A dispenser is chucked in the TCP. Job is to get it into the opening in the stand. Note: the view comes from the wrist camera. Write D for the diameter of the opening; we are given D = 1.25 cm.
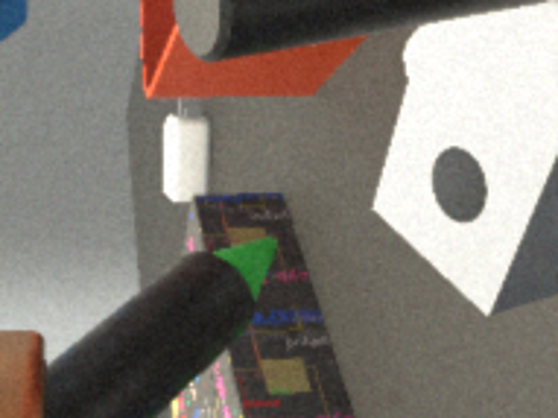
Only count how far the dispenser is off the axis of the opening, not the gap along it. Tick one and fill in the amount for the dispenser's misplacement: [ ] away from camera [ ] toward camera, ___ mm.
Toward camera, 1.1 mm

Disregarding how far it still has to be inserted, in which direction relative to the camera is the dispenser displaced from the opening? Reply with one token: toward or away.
toward

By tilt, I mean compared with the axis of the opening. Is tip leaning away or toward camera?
away

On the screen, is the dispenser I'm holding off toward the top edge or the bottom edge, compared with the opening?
bottom

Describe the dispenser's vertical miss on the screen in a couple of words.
Too far down

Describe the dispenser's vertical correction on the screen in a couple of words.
Move it up

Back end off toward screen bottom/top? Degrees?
Toward screen bottom, 17°
